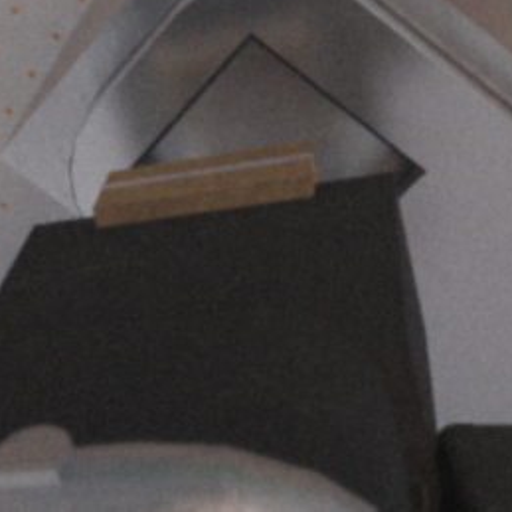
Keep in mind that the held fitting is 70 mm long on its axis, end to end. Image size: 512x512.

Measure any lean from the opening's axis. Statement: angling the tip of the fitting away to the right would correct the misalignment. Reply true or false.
false

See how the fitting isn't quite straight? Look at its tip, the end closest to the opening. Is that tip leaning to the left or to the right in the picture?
Right

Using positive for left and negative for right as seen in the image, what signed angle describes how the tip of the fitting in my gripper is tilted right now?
-2°

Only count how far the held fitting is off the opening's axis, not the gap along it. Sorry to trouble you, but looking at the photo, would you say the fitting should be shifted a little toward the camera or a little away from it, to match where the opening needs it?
toward

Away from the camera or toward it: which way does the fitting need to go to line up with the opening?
toward

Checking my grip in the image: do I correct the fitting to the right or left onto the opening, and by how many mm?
Right, 3.3 mm
